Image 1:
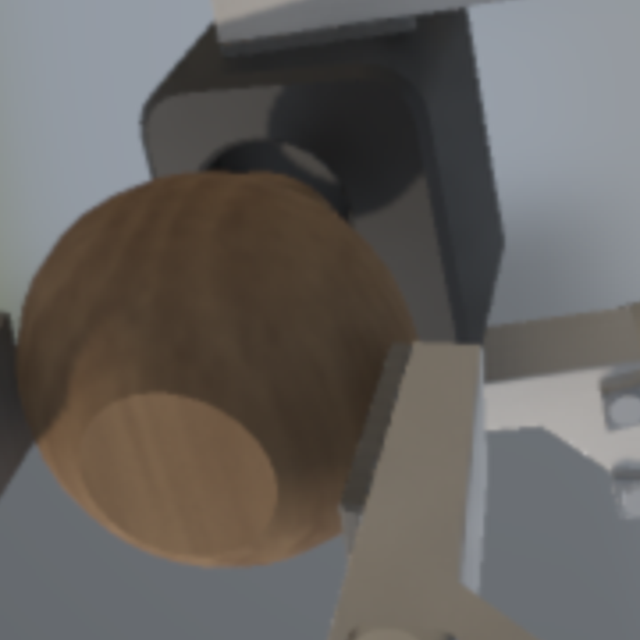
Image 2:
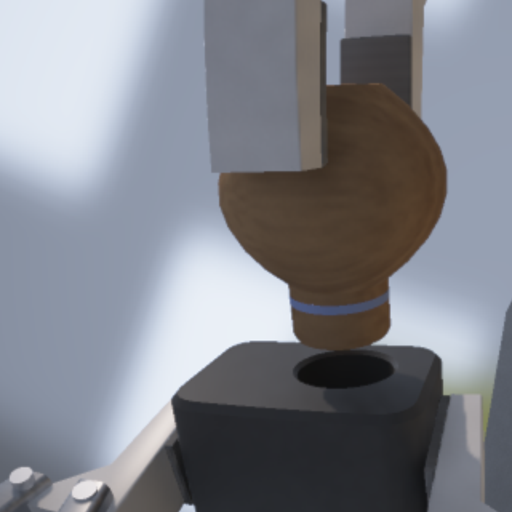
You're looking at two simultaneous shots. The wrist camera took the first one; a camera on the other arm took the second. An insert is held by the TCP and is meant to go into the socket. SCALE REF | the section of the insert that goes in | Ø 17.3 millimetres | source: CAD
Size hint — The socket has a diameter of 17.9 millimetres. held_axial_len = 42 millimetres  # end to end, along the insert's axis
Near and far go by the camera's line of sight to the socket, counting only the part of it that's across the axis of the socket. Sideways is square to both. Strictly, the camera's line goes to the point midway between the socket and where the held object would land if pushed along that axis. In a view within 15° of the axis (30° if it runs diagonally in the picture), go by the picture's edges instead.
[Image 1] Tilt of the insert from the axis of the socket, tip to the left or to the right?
left
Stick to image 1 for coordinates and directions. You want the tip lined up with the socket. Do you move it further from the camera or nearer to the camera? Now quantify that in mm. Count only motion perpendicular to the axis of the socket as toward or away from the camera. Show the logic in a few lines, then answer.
Image 1: tip at (270, 242), socket at (270, 216)
Image 2: tip at (342, 331), socket at (345, 367)
Let g be the gap along the axis, d the offset away from image 1's camera, and s the offset to the right in image 1
s ≈ 1.4 mm
In image 1 it looks 2.5 mm out along the axis: 0.53 g + 0.85 d - 0.01 s = 2.5
In image 2 it looks 6.4 mm out along the axis: 0.93 g + 0.29 d - 0.21 s = 6.4
Solving: g = 7.8 mm, d = -1.9 mm
Answer: 1.9 mm further
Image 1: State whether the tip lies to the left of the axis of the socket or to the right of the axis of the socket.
right
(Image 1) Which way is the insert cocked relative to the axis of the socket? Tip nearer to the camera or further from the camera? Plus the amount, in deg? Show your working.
If it were straight, the insert would be seen about 33° from end-on
It's seen about 30° from end-on
Its back end leans 33 - 30 = 3° nearer to the camera, so its tip points further from the camera
Answer: 3 deg further
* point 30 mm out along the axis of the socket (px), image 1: (191, 363)
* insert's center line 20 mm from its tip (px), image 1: (230, 340)
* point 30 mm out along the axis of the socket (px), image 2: (334, 201)
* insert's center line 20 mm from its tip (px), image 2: (334, 218)
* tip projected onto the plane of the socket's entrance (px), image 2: (345, 372)
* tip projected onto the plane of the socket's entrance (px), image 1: (287, 209)
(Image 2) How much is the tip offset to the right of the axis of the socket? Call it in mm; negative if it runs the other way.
0.0
